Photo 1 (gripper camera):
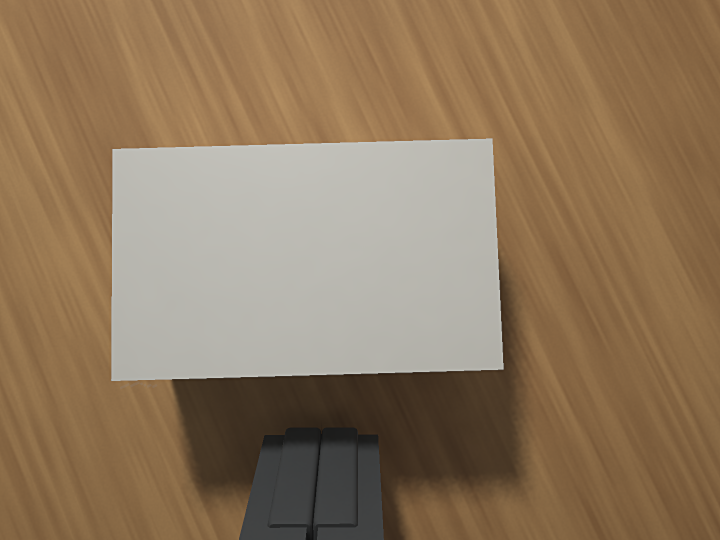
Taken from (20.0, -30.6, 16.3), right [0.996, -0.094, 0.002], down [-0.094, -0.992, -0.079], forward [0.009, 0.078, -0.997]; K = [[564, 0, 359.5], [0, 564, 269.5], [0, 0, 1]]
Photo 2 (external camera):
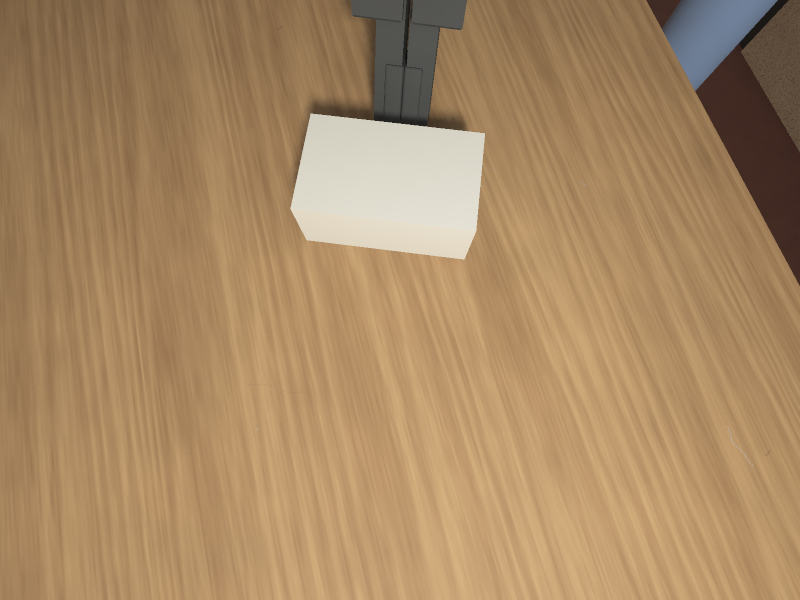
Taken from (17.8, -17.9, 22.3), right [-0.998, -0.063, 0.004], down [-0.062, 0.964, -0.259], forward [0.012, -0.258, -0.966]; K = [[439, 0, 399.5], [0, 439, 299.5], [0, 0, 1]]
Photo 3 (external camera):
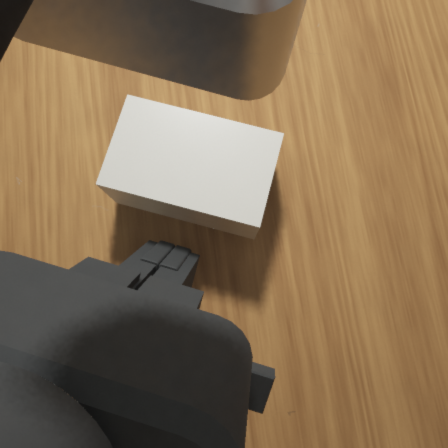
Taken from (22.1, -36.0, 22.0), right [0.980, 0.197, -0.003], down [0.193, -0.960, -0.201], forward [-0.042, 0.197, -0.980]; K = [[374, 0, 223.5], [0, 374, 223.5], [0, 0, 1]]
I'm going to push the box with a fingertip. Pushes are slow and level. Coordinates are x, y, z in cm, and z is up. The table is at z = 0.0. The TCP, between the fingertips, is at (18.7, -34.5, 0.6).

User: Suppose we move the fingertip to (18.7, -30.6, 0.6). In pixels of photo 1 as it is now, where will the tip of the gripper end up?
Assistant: (312, 320)

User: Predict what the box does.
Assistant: It slides along with almost no turn.

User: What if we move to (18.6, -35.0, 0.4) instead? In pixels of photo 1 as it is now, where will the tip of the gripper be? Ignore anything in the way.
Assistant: (323, 479)
